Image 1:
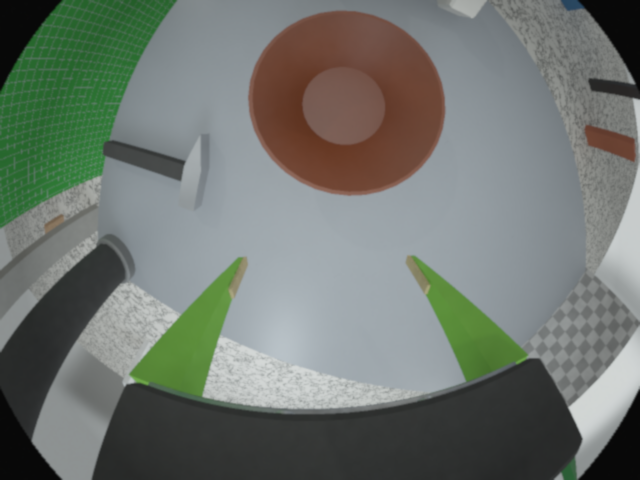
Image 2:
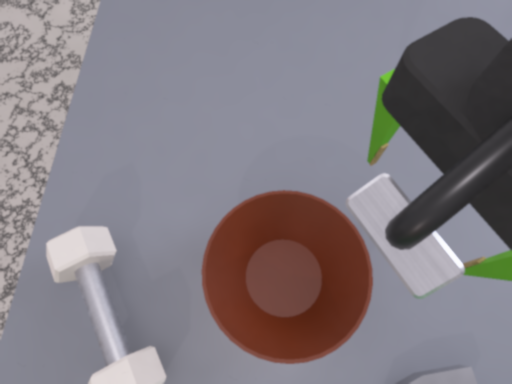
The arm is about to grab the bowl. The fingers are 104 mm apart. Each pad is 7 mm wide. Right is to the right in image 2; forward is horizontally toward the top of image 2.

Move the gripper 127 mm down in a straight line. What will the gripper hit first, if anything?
The table
